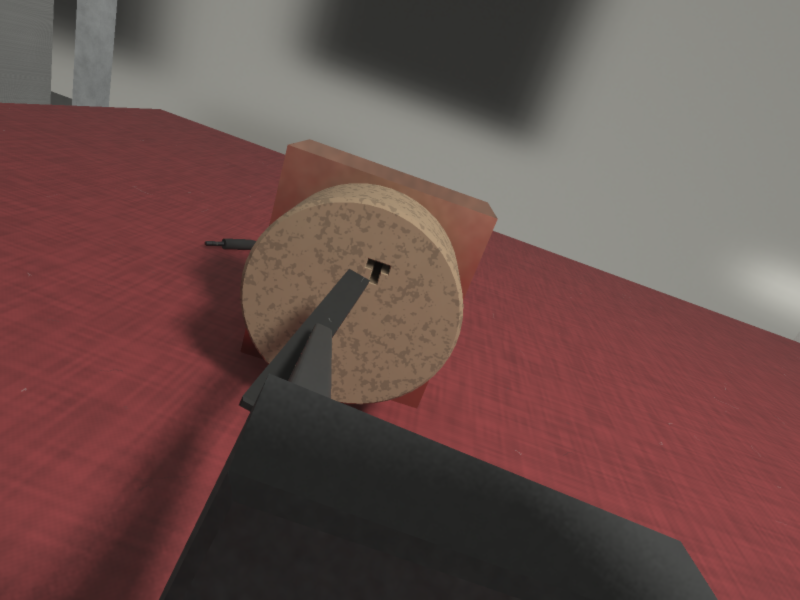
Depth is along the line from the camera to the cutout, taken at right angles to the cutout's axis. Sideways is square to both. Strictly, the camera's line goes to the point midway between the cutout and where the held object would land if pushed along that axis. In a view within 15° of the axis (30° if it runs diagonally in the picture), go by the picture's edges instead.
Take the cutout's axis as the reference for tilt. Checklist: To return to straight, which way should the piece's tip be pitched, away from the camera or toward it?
The tip should be pitched 4.8° away from the camera.
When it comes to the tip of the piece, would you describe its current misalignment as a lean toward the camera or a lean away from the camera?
Toward
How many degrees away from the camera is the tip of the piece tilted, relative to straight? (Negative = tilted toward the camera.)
-4.8°
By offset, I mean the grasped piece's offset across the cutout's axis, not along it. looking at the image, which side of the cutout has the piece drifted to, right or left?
left
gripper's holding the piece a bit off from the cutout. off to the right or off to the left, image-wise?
to the left
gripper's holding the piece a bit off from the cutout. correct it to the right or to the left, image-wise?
to the right
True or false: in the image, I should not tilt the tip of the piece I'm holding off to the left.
False
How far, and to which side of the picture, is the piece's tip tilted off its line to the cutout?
6.2° to the right
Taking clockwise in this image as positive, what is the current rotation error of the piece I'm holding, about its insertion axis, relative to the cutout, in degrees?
+9.3°
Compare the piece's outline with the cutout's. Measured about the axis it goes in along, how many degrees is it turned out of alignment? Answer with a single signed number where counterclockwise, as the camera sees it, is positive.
-9.3 degrees
